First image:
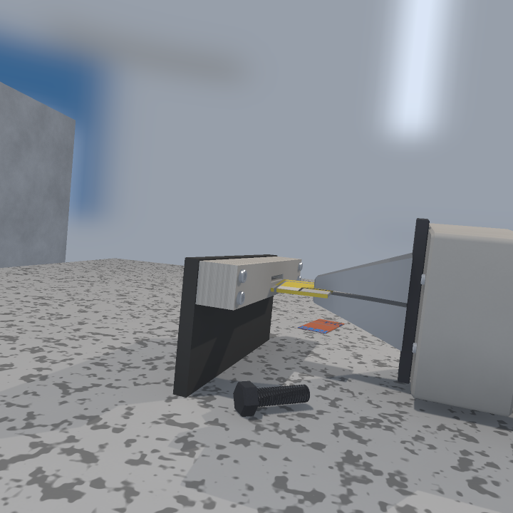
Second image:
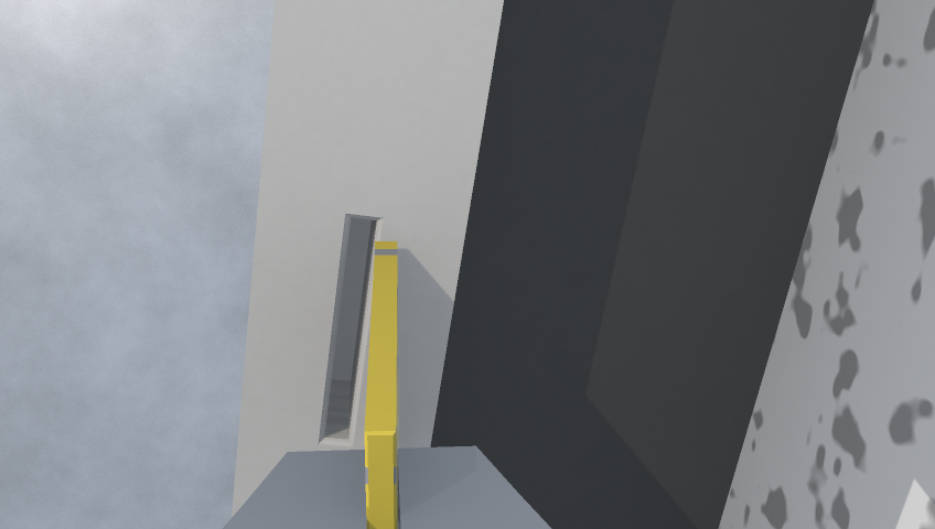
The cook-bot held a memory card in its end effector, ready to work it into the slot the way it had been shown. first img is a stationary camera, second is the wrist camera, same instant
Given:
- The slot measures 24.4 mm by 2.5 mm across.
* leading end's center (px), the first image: (277, 285)
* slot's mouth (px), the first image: (277, 278)
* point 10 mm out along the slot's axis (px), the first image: (294, 280)
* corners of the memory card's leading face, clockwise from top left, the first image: (270, 287), (283, 279), (283, 282), (270, 291)
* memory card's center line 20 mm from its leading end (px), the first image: (310, 288)
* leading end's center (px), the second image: (387, 351)
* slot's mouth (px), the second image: (349, 336)
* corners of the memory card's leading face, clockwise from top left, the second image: (375, 240), (397, 240), (399, 452), (378, 453)
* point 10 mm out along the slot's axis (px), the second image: (347, 386)
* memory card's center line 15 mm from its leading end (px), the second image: (385, 438)
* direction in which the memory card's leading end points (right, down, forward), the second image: [-0.06, -0.41, 0.91]
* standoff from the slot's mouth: 1 mm
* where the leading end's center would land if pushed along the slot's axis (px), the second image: (387, 349)
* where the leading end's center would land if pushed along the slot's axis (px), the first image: (276, 284)

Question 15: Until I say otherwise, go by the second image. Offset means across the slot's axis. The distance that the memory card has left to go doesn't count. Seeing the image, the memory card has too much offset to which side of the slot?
The right

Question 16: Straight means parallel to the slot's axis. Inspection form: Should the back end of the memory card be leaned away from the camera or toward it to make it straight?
The back end should be leaned 1.7° toward the camera.

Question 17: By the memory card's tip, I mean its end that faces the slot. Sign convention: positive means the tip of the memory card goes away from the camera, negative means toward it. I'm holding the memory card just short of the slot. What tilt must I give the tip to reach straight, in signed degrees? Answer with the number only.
1.7

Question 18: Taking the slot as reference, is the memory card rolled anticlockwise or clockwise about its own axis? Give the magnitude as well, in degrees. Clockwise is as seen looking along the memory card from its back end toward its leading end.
7.8 degrees anticlockwise

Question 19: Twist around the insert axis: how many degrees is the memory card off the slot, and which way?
7.8°, counterclockwise

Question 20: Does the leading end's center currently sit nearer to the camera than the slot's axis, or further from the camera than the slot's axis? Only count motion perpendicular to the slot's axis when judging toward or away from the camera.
further

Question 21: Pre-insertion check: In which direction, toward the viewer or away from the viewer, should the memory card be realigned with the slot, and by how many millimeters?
Toward the viewer, 1 mm

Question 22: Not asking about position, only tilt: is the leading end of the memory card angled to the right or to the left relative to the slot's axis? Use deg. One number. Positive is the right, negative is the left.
1.4

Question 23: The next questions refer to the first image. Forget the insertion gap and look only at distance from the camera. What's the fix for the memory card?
Move it away from the camera.

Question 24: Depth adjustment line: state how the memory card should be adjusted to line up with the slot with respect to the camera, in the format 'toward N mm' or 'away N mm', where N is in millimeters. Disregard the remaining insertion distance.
away 1 mm
